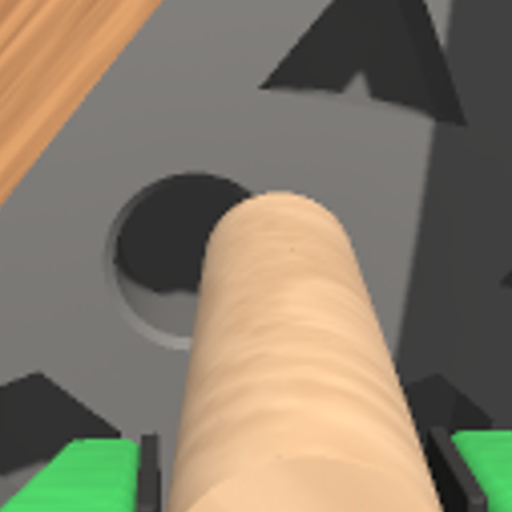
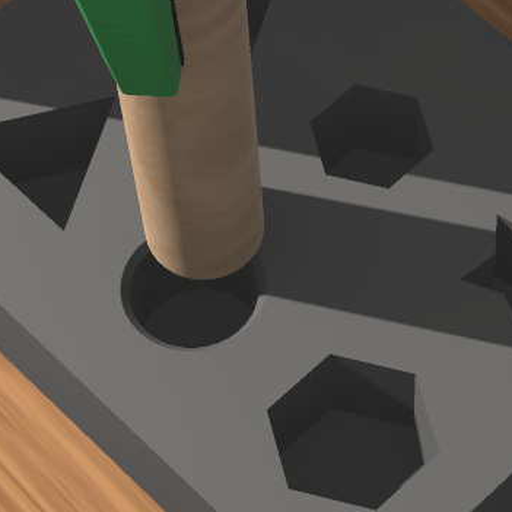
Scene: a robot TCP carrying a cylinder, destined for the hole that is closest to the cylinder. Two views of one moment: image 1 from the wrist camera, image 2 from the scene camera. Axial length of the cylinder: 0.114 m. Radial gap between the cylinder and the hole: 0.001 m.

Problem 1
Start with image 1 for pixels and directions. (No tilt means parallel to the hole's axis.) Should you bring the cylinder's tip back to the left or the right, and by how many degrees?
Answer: The left, 3.6°
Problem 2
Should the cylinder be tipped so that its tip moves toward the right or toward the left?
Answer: Its tip should move toward the left.
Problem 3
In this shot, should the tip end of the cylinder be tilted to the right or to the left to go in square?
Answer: It should be tilted to the left.
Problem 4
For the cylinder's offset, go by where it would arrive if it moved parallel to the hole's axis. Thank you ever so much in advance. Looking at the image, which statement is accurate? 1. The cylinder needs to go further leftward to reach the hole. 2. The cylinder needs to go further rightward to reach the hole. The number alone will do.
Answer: 1
